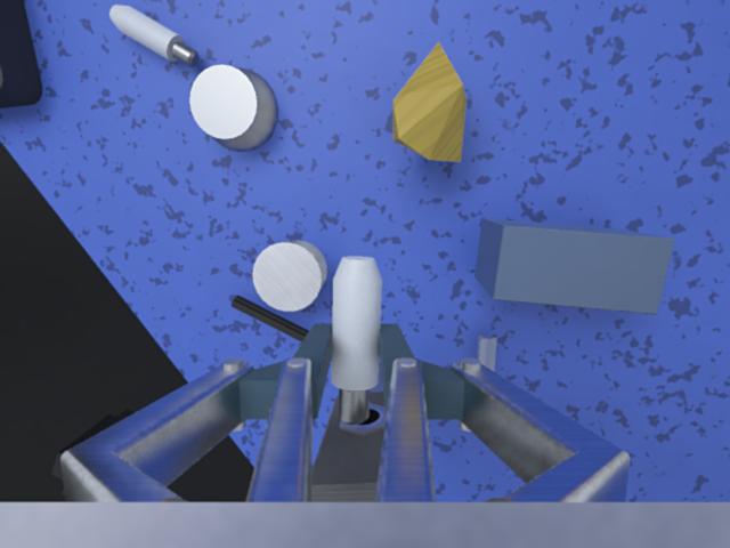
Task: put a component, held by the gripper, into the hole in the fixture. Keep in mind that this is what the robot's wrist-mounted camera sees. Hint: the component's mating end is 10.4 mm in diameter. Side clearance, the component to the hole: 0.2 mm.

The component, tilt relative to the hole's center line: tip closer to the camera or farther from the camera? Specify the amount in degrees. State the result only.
1° closer
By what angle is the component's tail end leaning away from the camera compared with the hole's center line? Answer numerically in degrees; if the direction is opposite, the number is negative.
1
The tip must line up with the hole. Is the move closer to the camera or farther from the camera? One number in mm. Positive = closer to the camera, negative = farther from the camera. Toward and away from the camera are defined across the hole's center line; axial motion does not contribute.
-6.5
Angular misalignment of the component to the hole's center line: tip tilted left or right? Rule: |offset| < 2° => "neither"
Left
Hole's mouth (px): (365, 416)
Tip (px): (353, 419)
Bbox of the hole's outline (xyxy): [350, 408, 379, 425]
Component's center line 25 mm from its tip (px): (355, 349)
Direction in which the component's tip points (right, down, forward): [-0.03, 0.99, 0.16]
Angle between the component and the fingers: 90°
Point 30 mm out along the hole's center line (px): (354, 338)
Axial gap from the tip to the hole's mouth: 3.6 mm
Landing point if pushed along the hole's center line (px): (354, 428)
